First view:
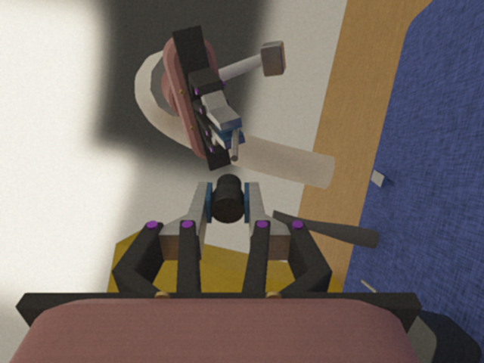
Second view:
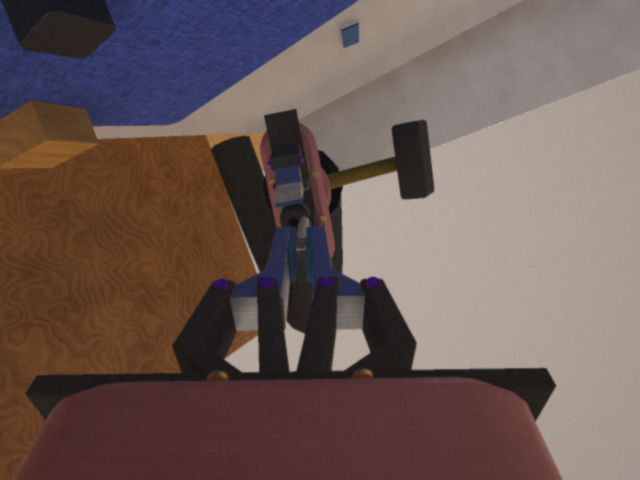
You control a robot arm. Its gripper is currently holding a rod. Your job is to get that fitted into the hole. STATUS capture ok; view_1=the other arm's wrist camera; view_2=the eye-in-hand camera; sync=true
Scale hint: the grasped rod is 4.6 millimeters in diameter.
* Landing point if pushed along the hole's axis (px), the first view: x=233, y=173
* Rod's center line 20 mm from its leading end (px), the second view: x=303, y=229
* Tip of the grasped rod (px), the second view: x=304, y=221
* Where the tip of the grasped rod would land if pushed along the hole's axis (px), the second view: x=305, y=214
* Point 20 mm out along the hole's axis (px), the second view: x=291, y=230
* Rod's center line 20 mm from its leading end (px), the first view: x=235, y=143
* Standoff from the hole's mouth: 16.8 mm
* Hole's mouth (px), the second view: x=293, y=222
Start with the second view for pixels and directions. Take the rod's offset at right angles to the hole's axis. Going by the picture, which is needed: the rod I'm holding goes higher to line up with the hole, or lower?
lower
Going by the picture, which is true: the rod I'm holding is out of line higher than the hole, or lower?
higher
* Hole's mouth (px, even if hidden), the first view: x=229, y=184
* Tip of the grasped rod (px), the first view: x=234, y=158
